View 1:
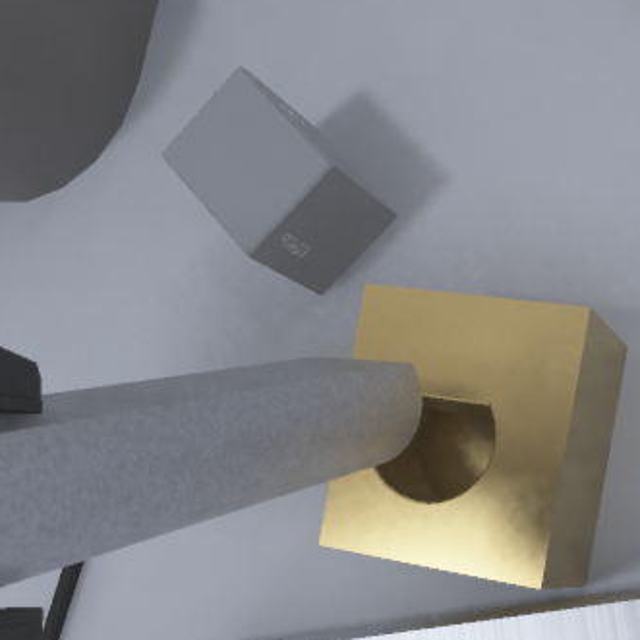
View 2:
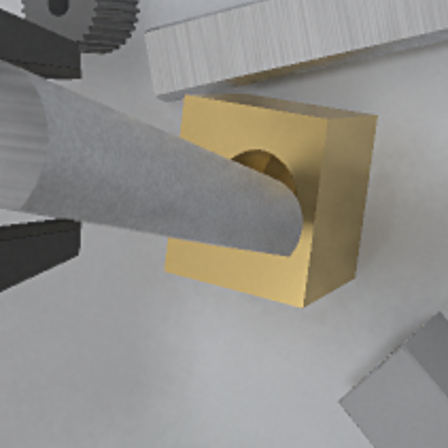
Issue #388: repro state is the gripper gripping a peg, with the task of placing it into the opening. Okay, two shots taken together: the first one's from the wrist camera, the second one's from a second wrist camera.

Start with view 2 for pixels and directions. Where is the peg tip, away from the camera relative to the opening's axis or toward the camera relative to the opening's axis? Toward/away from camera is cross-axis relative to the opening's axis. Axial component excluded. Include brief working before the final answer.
View 2: tip at (256, 223), opening at (254, 196)
View 1: tip at (360, 398), opening at (429, 435)
Let g be the gap along the axis, d the offset away from view 2's camera, and s the offset downward in view 2
s ≈ 6.7 mm
In view 2 it looks 1.0 mm out along the axis: 0.47 g + 0.88 d - 0.03 s = 1.0
In view 1 it looks 12.9 mm out along the axis: 0.34 g - 0.78 d + 0.53 s = 12.9
Solving: g = 13.8 mm, d = -6.0 mm
Final answer: toward

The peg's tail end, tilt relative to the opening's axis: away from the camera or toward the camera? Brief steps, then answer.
Tip at (256, 223)
50 mm back along its center line: (162, 198)
If it were straight, that would be at (131, 262)
The difference has a component of 40.4 px toward the camera
At about 4.55 px/mm, that's 40.4 / 4.55 = 8.9 mm
Its tail end leans asin(8.9 / 50) = 10° that way, so its tip points away from the camera
Final answer: toward

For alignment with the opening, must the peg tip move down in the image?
no

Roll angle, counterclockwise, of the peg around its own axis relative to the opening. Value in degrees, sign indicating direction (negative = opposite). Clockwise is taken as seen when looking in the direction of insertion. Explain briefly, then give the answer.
Across its tip, its midline runs from (250, 261) to (262, 186)
Matched to the opening, that would run from (248, 261) to (265, 186)
So it's rolled about 4° counterclockwise
Final answer: 4

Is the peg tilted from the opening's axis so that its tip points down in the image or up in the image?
down

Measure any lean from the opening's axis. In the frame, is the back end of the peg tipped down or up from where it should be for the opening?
up
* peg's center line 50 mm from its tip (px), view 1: (175, 438)
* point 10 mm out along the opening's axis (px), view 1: (410, 429)
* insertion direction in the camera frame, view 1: [0.36, 0.07, 0.93]
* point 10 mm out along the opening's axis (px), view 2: (235, 200)
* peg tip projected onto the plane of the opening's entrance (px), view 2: (281, 215)
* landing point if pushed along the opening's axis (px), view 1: (390, 409)

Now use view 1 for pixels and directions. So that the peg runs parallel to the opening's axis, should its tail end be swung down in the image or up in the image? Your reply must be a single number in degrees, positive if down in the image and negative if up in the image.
-15
